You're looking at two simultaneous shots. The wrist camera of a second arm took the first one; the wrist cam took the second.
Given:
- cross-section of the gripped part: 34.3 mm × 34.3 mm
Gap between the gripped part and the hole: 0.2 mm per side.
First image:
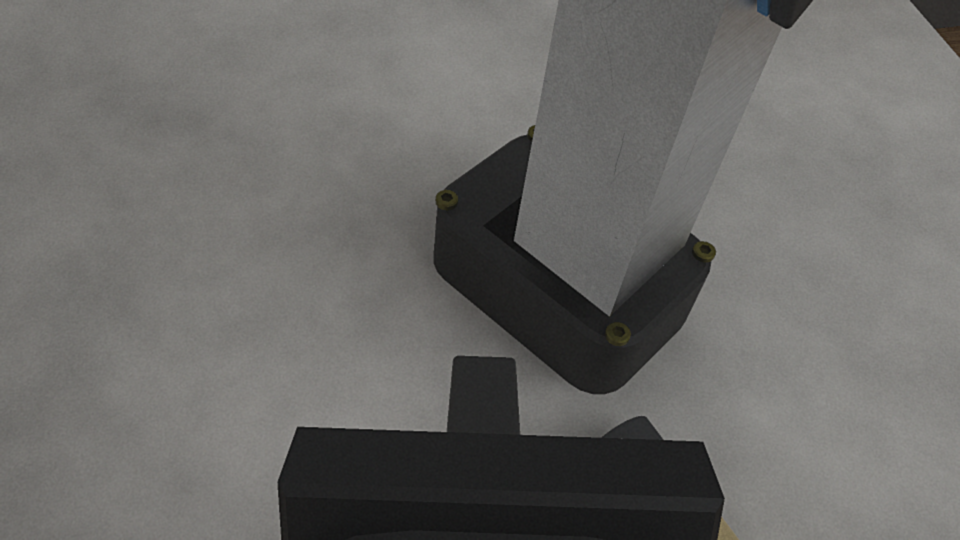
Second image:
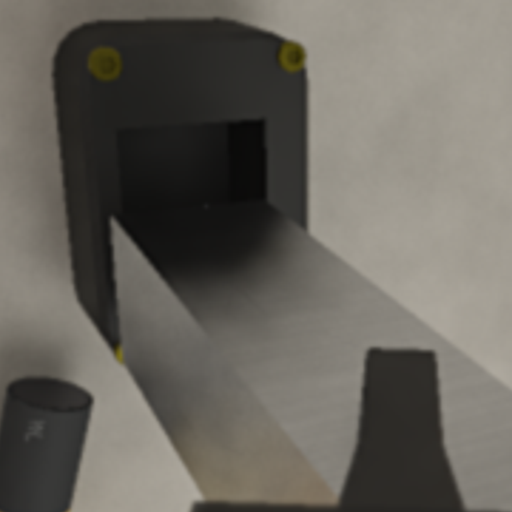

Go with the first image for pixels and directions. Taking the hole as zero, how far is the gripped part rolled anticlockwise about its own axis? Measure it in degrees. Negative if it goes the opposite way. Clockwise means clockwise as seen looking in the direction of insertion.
0
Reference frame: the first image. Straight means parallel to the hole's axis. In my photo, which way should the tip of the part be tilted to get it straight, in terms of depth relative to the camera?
Toward the camera
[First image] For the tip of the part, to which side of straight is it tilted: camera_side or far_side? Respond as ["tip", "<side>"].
["tip", "far_side"]
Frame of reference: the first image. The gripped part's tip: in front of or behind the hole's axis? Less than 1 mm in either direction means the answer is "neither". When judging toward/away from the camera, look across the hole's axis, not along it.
In front
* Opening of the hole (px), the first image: (564, 228)
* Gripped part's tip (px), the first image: (600, 243)
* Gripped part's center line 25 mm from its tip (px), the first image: (618, 184)
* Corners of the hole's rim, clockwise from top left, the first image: (482, 225), (557, 168), (645, 231), (572, 295)
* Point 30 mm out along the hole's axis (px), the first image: (582, 158)
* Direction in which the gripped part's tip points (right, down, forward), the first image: [-0.08, 0.58, 0.81]
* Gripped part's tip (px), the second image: (193, 280)
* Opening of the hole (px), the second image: (197, 199)
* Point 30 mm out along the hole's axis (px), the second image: (245, 236)
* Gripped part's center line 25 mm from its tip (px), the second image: (230, 322)
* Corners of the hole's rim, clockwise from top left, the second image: (115, 129), (266, 118), (268, 260), (127, 280)
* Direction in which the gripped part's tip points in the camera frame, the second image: [-0.47, -0.38, 0.80]
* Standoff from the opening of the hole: 0.0117 m
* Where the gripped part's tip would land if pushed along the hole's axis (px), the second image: (177, 264)
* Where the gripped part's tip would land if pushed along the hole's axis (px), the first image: (592, 268)
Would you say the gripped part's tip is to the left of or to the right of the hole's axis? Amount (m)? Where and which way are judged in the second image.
Left, 0.0061 m
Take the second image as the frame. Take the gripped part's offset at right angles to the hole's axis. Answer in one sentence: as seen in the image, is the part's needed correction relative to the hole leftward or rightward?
Its needed correction is rightward.
